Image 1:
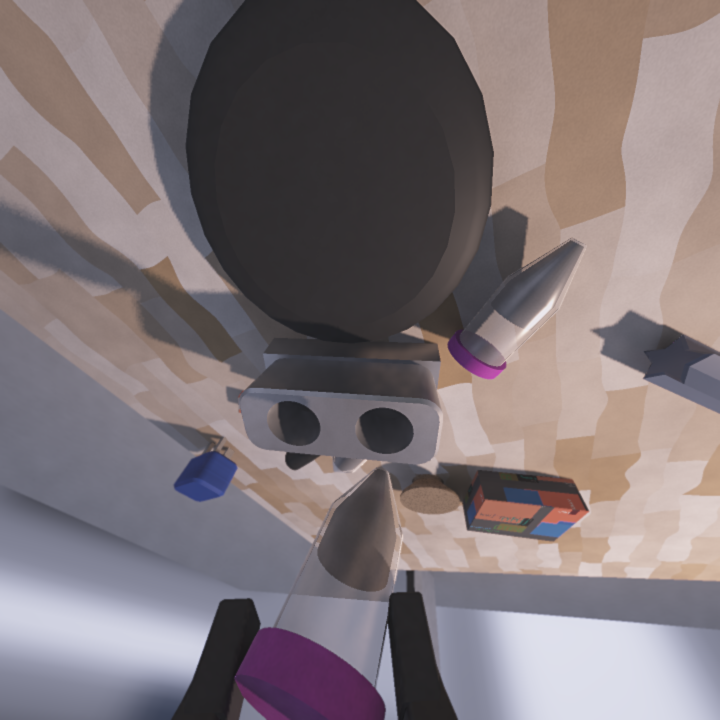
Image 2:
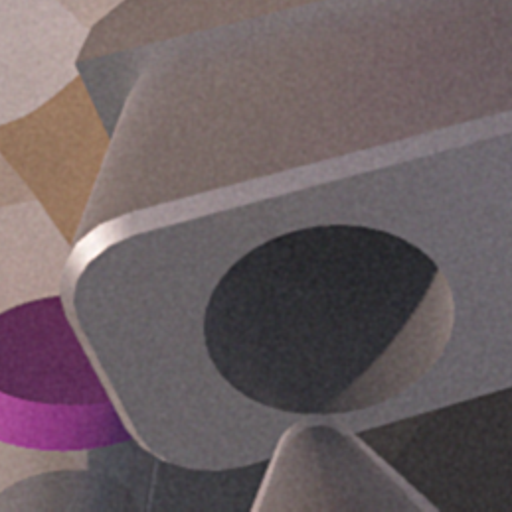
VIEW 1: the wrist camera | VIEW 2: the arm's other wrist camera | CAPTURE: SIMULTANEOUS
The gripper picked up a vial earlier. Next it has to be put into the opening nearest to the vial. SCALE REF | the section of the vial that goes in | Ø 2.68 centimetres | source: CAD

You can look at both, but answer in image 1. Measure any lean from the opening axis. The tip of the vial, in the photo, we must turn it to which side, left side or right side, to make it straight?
left
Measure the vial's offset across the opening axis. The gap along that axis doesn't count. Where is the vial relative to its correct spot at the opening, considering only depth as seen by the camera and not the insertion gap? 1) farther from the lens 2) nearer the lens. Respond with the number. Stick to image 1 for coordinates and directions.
1
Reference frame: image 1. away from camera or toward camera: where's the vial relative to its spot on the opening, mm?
away from camera, 4.3 mm
